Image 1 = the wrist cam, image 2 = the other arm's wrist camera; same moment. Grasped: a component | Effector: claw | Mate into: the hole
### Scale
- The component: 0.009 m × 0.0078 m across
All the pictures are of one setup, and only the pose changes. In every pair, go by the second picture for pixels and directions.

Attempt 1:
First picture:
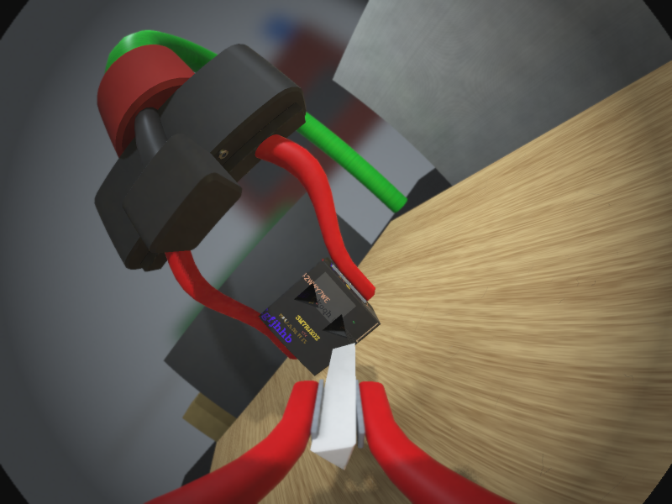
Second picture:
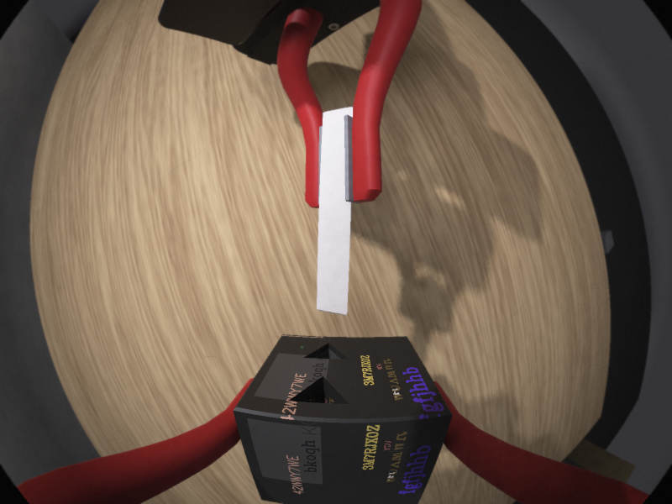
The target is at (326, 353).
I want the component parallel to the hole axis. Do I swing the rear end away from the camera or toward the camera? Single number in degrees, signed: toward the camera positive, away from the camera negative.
-1

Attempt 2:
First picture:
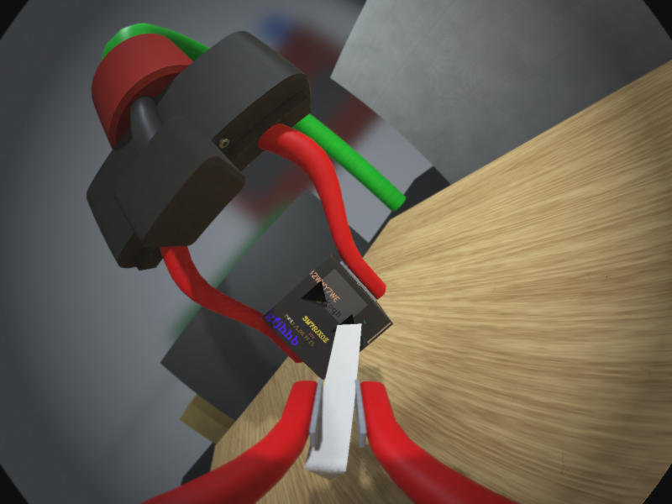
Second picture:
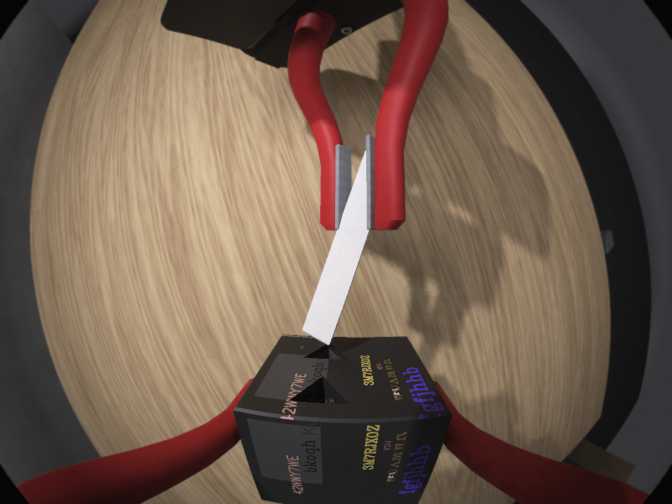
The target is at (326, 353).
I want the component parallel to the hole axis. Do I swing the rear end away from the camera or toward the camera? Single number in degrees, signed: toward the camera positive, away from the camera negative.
+9

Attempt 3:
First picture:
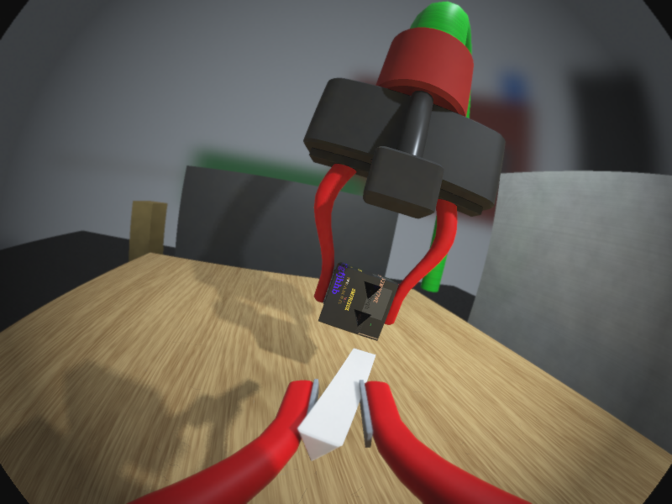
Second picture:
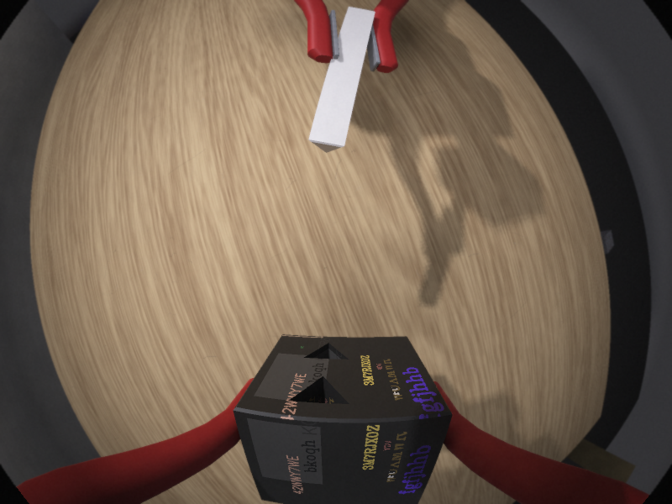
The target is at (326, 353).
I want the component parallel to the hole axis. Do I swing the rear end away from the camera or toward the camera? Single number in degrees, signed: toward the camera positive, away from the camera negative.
-1

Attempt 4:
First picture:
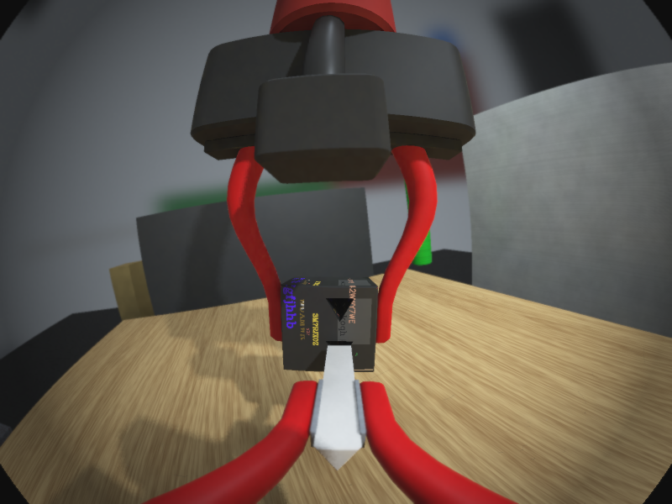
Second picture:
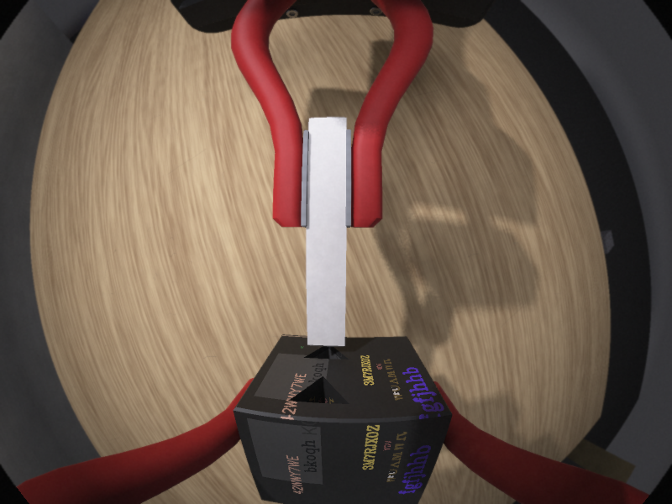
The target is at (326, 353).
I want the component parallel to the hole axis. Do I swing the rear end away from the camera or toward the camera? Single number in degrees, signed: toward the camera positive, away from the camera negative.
0

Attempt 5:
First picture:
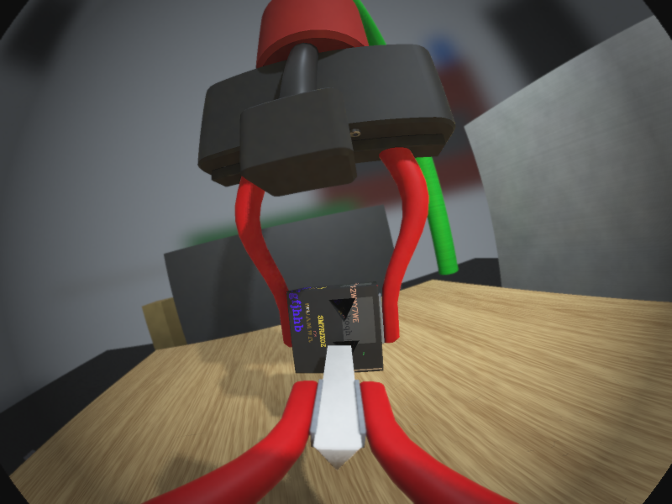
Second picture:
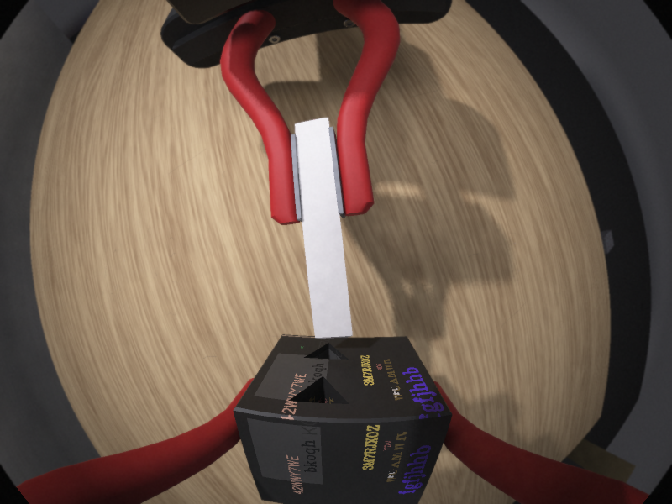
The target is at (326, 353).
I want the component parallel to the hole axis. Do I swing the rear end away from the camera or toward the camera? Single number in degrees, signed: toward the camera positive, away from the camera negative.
+6
